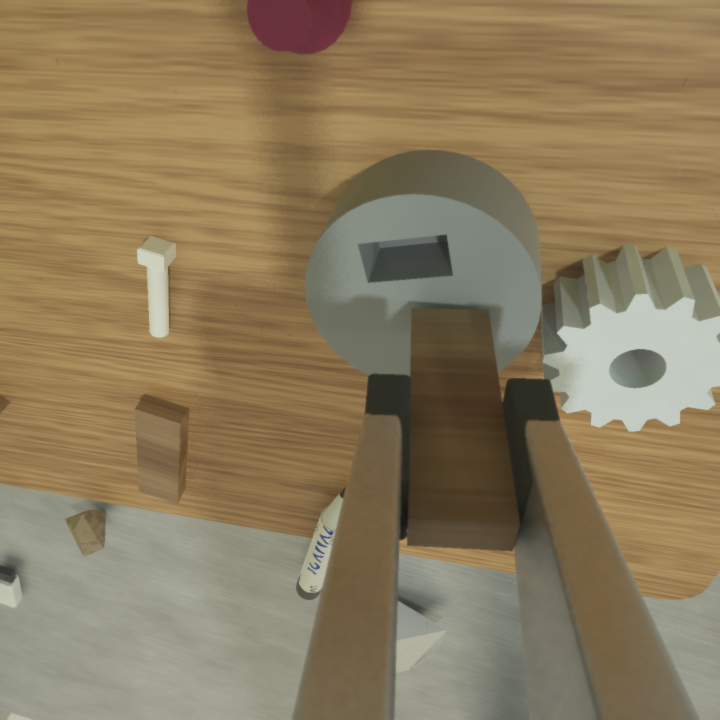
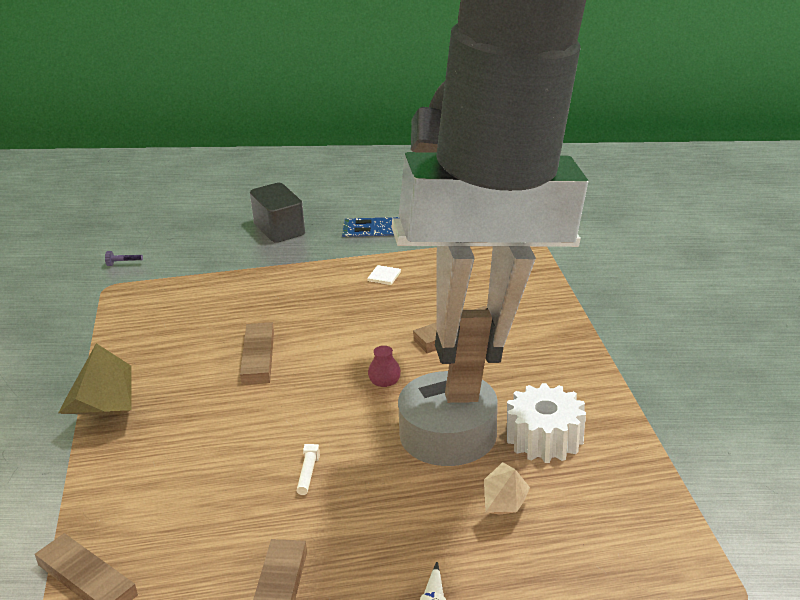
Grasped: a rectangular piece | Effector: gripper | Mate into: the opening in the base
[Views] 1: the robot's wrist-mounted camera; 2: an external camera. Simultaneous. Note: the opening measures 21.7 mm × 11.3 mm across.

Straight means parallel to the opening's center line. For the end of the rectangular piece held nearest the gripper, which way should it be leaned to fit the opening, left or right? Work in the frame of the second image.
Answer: left
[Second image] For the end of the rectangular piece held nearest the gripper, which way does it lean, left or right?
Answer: right
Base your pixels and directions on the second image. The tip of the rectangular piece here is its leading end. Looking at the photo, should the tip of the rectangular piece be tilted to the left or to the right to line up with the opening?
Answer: To the right.
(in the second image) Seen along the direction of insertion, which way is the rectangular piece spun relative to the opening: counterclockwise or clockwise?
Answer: It's spun clockwise.
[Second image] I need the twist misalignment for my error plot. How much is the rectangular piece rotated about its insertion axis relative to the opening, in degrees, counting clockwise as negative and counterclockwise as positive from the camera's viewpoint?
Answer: -11.9°
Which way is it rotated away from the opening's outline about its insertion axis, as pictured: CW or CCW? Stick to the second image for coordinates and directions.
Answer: CW
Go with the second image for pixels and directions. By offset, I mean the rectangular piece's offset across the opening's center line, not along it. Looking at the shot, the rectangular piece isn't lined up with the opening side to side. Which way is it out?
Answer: Right
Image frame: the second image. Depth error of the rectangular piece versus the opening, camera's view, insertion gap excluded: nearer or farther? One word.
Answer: nearer
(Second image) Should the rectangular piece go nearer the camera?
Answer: No
